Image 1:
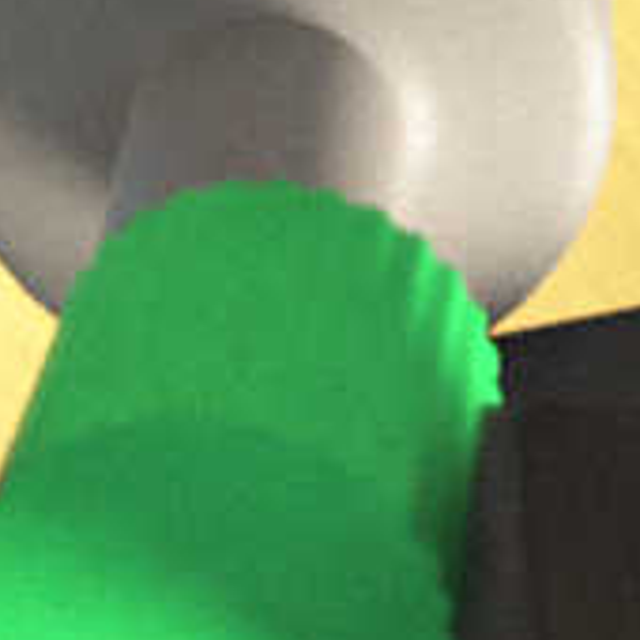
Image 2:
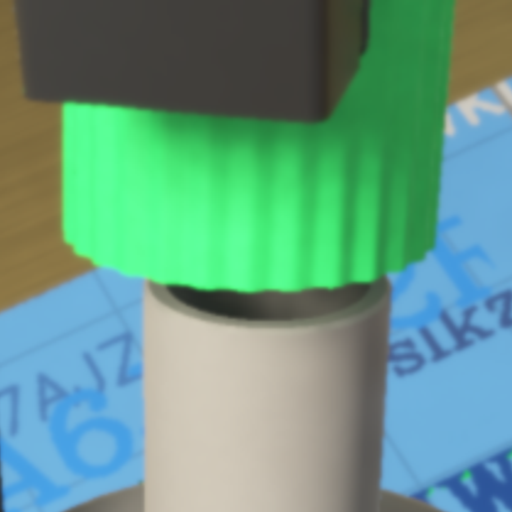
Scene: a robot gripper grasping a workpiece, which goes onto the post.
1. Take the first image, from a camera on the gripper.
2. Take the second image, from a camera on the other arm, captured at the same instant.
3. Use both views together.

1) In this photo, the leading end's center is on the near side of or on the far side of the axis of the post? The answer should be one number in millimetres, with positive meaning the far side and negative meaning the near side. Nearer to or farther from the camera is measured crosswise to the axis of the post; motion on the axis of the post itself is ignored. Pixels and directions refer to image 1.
0.3
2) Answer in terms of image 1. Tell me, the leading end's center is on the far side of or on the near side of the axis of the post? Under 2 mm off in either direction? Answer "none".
none
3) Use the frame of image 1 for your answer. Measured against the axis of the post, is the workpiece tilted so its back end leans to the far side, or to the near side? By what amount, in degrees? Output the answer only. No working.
0°
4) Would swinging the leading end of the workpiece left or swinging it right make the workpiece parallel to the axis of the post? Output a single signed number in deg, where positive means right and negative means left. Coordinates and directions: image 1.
-4
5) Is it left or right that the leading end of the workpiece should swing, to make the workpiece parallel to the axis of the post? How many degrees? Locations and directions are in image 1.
Left, 4°
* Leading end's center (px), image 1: (273, 378)
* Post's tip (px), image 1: (233, 323)
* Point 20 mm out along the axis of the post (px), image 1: (187, 593)
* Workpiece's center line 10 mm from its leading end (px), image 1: (236, 509)
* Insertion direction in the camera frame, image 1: [0.17, -0.61, 0.77]
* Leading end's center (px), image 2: (249, 232)
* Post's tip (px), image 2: (267, 280)
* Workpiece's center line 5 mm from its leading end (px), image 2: (252, 134)
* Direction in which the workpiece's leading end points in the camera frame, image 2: [0.00, 0.90, 0.44]
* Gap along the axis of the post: 3.4 mm
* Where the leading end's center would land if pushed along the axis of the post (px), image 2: (248, 294)
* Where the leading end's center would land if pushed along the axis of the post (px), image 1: (279, 336)
